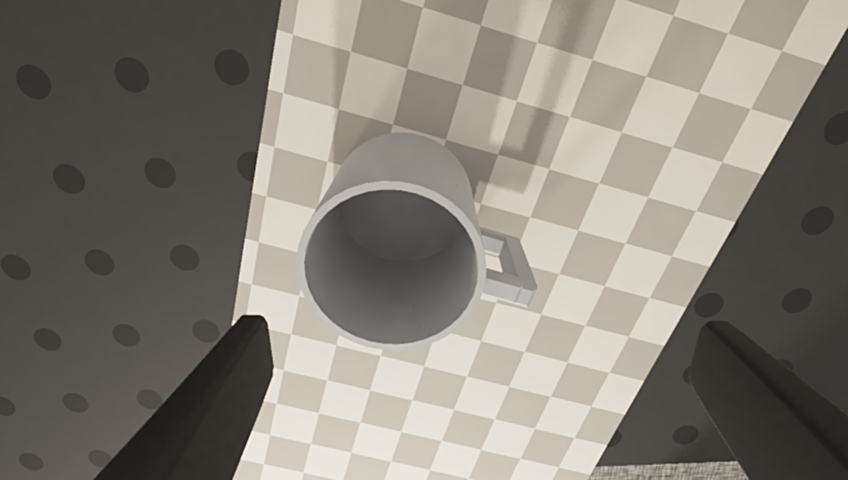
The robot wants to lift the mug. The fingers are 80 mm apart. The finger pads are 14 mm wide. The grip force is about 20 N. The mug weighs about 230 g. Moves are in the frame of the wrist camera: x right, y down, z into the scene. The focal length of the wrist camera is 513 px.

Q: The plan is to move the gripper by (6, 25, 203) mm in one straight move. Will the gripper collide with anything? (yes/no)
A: yes

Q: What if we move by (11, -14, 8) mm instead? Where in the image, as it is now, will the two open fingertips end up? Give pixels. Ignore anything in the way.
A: (335, 267) and (725, 272)

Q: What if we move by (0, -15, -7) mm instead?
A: (259, 267) and (714, 273)

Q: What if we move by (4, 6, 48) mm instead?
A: (334, 332) and (618, 336)
